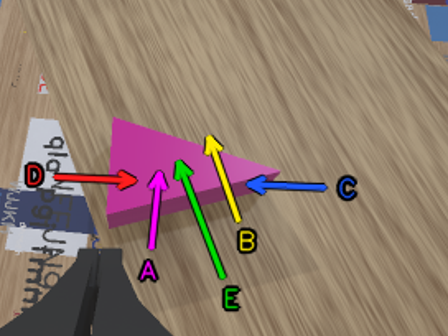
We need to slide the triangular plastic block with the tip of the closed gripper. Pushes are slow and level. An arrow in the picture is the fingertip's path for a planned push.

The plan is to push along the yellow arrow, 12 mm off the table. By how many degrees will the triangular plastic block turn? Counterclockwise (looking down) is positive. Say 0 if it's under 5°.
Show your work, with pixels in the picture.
The push goes from (238, 220) to (209, 138).
In the picture, it goes mostly up.
The center of mass is at (164, 176).
The push's line passes right of the center of mass.
Pushing up, right of the center of mass, turns it counterclockwise.
Answer: 44
